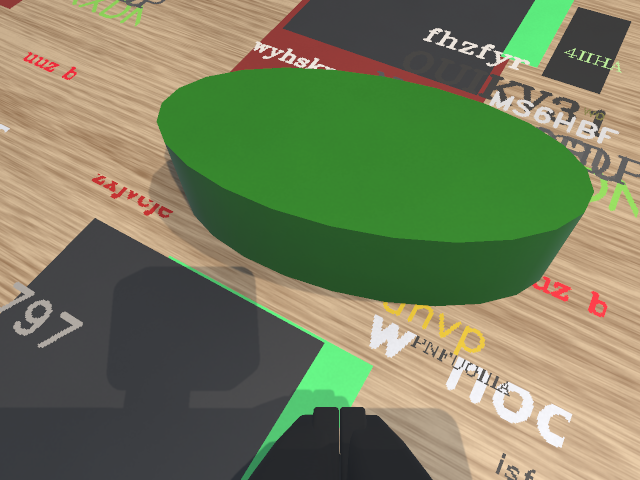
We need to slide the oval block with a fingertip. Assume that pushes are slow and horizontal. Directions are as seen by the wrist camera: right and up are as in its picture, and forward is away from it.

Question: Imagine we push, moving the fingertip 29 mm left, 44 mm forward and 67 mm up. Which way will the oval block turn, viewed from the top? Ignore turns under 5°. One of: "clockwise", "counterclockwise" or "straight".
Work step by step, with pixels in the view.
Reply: The push goes from (339, 424) to (233, 145).
In the view, it goes mostly up.
The center of mass is at (358, 183). Projected to the push's height, it's at (359, 168).
The push's line passes left of the center of mass.
Pushing up, left of the center of mass, turns it clockwise.
Answer: clockwise

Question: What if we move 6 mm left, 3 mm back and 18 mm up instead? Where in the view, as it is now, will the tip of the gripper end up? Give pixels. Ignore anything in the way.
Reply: (309, 343)
